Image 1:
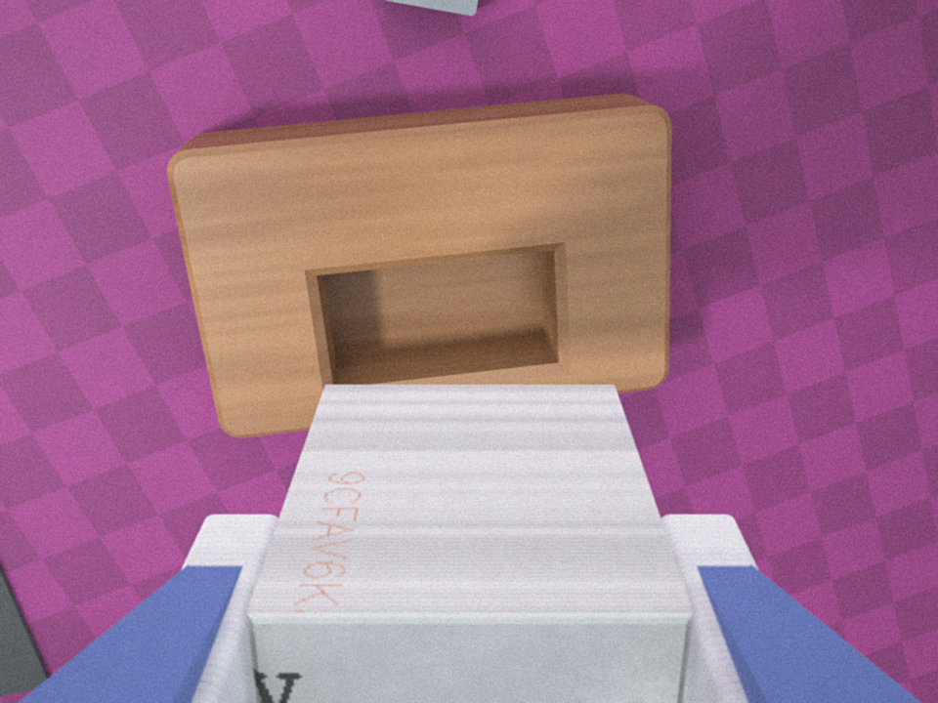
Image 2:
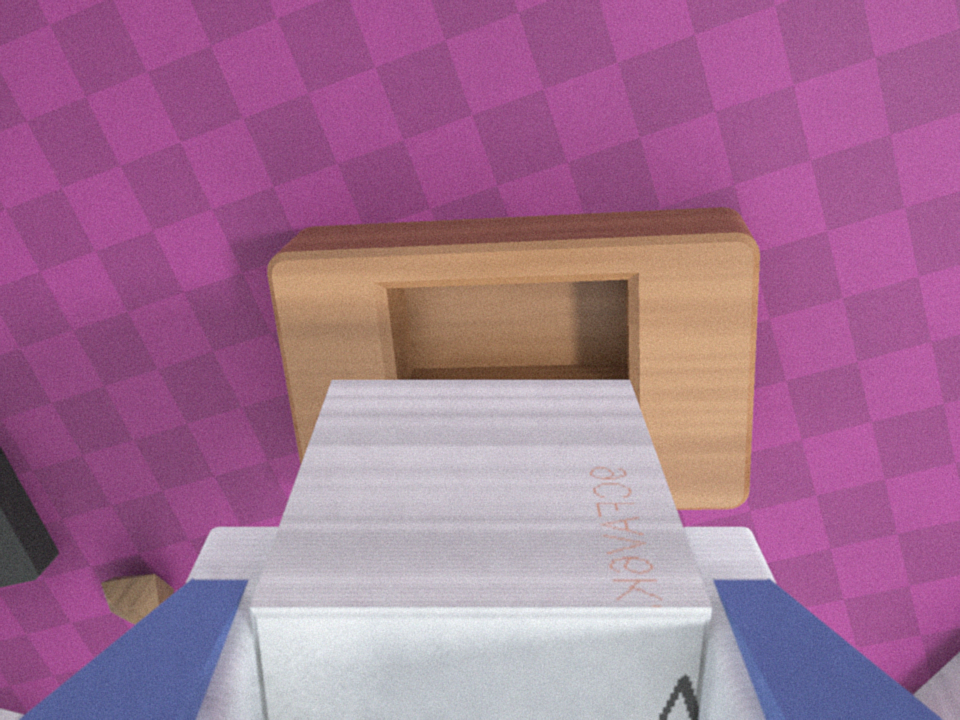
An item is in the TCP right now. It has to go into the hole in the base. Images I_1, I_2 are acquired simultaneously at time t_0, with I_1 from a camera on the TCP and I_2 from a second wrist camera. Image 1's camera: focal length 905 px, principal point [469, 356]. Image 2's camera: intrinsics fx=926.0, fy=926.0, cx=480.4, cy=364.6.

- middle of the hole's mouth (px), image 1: [442, 324]
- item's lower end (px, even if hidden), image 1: [469, 443]
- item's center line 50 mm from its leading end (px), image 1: [469, 670]
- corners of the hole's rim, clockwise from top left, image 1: [316, 278], [556, 253], [560, 366], [333, 392]
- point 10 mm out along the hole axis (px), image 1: [447, 342]
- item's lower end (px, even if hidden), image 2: [480, 441]
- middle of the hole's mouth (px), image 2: [508, 346]
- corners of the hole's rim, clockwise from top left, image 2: [384, 291], [628, 282], [630, 399], [398, 404]
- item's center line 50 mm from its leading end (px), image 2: [480, 669]
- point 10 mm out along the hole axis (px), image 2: [503, 366]
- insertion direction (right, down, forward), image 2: [0.11, -0.40, 0.91]
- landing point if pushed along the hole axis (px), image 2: [506, 331]
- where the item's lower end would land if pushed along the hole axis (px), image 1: [445, 338]
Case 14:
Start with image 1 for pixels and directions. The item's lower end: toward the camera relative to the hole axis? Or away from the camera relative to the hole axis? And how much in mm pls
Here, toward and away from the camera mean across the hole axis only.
away, 3.1 mm
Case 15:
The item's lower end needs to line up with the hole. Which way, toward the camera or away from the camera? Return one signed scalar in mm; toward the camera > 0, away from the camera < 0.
+3.1
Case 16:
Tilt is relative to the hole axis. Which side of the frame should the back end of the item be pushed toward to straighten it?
Right
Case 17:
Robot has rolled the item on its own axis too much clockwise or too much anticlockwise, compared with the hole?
clockwise
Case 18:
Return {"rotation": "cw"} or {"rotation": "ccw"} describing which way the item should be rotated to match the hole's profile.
{"rotation": "ccw"}
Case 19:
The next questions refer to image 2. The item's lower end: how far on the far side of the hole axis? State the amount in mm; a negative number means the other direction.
-2.9
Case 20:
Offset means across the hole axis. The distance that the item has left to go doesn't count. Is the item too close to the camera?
Yes.
